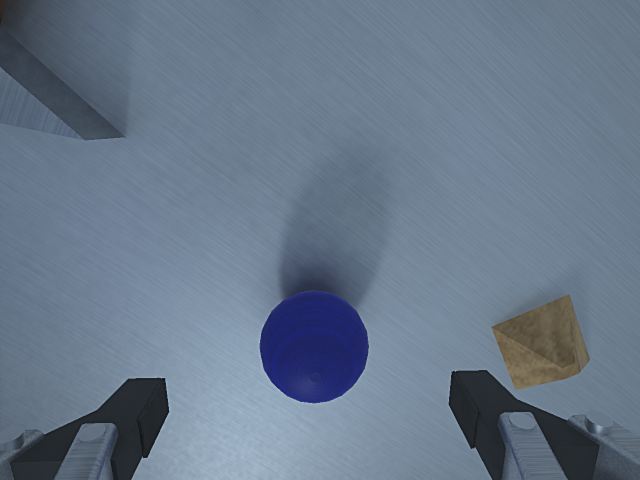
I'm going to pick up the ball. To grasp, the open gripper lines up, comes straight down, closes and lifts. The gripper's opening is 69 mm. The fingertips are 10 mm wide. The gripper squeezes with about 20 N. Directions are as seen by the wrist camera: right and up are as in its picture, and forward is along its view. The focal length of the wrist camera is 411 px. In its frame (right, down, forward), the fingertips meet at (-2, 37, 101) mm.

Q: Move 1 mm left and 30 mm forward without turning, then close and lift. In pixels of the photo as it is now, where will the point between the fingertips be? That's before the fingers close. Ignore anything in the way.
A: (310, 357)

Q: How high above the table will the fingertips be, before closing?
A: 32 mm

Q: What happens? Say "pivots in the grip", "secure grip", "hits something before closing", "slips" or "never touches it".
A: slips

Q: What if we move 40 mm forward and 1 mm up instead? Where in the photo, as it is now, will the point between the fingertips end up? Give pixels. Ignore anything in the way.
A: (312, 344)

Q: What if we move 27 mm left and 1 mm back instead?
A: (198, 393)

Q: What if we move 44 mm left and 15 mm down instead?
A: (128, 451)
